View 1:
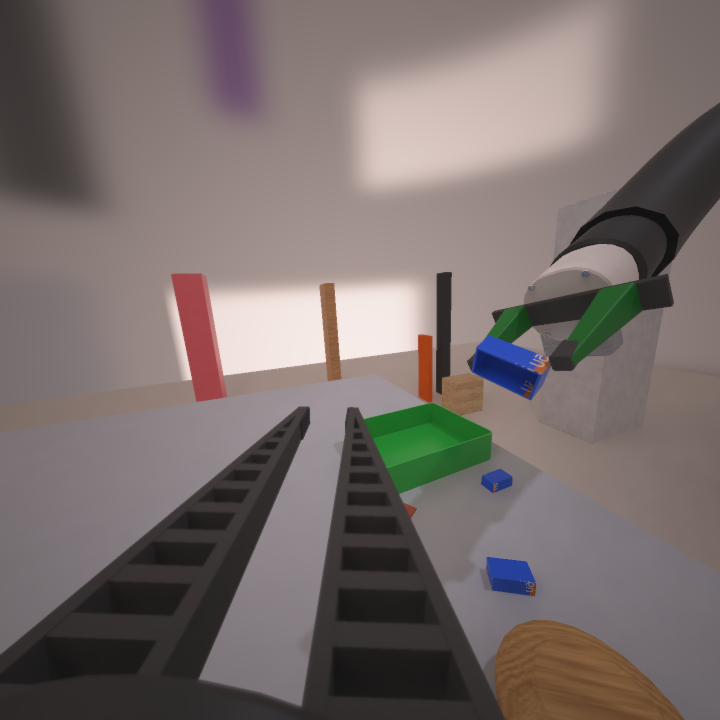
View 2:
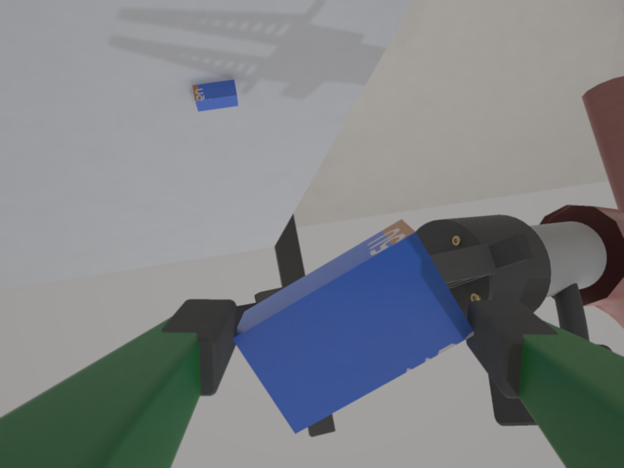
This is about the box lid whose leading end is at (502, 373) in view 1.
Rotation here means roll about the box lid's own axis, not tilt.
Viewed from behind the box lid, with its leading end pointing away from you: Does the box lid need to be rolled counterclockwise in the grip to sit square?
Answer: no

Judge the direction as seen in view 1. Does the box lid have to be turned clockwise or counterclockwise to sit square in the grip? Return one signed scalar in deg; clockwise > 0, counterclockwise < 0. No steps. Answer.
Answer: -31

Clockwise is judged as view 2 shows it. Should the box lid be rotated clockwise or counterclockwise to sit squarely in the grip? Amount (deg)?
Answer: clockwise, 31°

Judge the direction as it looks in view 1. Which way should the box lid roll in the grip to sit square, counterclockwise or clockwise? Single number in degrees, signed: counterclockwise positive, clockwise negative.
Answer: 31
